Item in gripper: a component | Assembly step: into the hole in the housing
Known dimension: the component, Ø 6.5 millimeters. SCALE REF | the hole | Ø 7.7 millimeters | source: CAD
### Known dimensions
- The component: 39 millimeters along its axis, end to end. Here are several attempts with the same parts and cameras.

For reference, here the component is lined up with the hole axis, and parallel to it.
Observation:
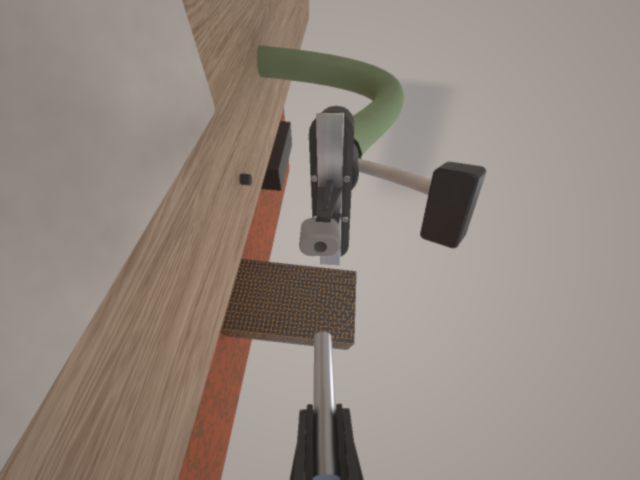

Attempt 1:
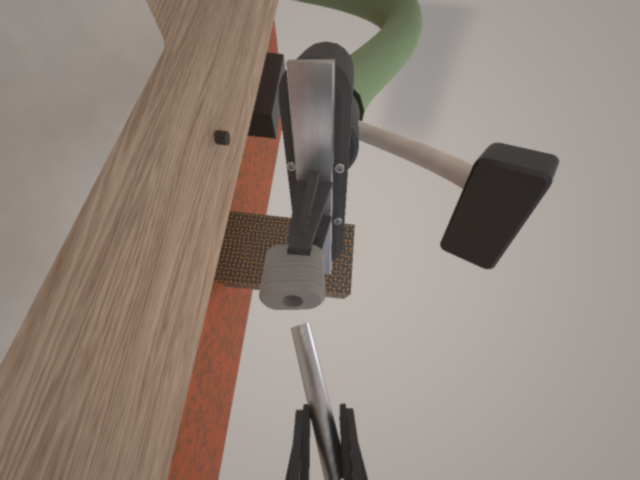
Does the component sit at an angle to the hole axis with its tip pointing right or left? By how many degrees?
Left, 16.8°
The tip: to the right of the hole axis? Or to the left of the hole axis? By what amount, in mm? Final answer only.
Right, 3.1 mm
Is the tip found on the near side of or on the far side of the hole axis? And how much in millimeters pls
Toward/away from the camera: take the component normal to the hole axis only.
Near side, 2.0 mm
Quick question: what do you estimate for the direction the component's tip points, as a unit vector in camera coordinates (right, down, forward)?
[-0.27, -0.88, 0.40]
